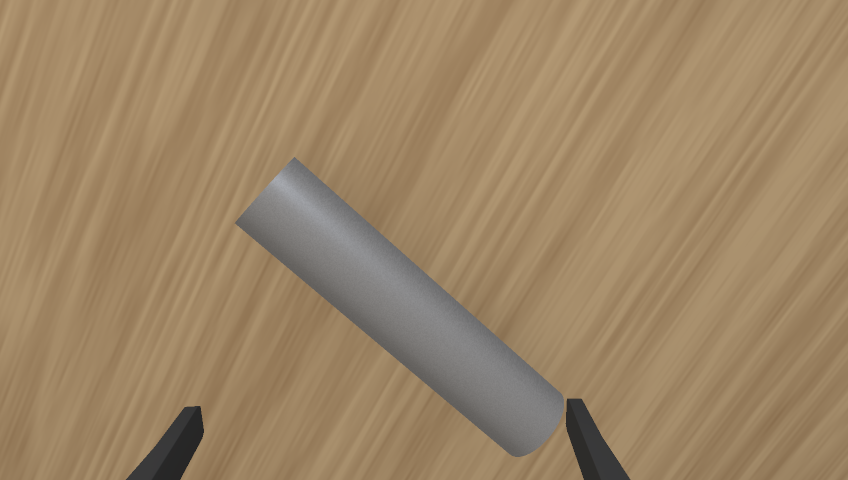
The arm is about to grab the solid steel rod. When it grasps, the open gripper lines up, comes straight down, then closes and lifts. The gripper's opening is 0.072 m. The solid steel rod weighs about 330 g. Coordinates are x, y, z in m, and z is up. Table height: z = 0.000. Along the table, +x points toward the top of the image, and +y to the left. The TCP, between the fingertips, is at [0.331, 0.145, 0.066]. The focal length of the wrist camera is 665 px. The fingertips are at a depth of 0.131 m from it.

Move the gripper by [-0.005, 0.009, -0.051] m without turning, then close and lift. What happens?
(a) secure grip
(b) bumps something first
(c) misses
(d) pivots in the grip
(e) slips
e
